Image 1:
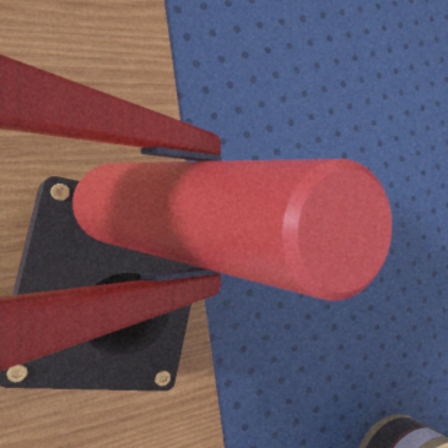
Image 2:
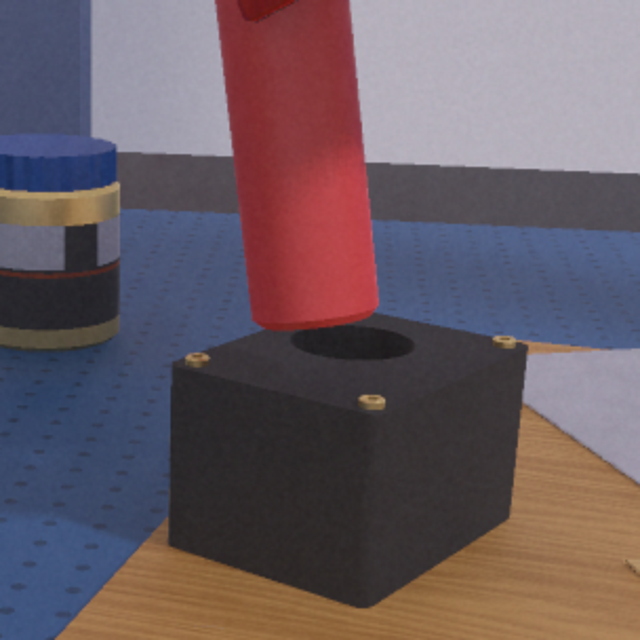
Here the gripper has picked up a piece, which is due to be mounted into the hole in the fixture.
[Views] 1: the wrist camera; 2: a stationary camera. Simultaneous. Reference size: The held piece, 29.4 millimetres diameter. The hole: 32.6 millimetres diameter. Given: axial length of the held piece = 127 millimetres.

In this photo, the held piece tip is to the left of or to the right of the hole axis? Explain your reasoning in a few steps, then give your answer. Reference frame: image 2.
Tip at (316, 320), hole at (352, 342)
Gap along the axis ≈ 16.9 mm
Pushed straight in, it lands at (312, 390)
Its miss has a component of 37.2 px to the left
Scale that way ≈ 4.06 px/mm
Offset = 37.2 / 4.06 = 9.2 mm
Answer: left

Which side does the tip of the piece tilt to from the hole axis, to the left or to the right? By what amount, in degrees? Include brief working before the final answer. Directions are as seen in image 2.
Tip at (316, 320)
50 mm back along its center line: (292, 97)
If it were straight, that would be at (328, 97)
The difference has a component of 36.7 px to the left
At about 4.54 px/mm, that's 36.7 / 4.54 = 8.1 mm
Its tail end leans asin(8.1 / 50) = 9° that way, so its tip points to the right
Answer: 9 degrees right

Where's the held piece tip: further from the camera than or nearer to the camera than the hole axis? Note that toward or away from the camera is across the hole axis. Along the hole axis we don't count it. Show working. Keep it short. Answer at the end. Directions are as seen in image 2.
Image 2: tip at (316, 320), hole at (352, 342)
Image 1: tip at (116, 203), hole at (126, 313)
Let g be the gap along the axis, d the offset away from image 2's camera, and s the offset to the right in image 2
s ≈ -9.2 mm
In image 2 it looks 4.6 mm out along the axis: 0.96 g + 0.27 d = 4.6
In image 1 it looks -30.6 mm out along the axis: 0.22 g + 0.89 d - 0.4 s = -30.6
Solving: g = 16.8 mm, d = -42.7 mm
Answer: nearer

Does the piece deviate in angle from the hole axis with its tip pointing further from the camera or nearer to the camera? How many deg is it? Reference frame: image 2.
7 degrees nearer

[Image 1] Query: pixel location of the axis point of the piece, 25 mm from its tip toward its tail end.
(144, 206)

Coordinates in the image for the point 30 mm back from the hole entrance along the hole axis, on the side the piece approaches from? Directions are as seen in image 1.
(141, 326)

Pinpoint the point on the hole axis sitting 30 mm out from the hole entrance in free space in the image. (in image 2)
(359, 227)

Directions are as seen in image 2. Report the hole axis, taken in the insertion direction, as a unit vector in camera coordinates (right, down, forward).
[-0.02, 0.93, 0.37]

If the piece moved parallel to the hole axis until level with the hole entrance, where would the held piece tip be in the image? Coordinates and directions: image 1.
(109, 203)
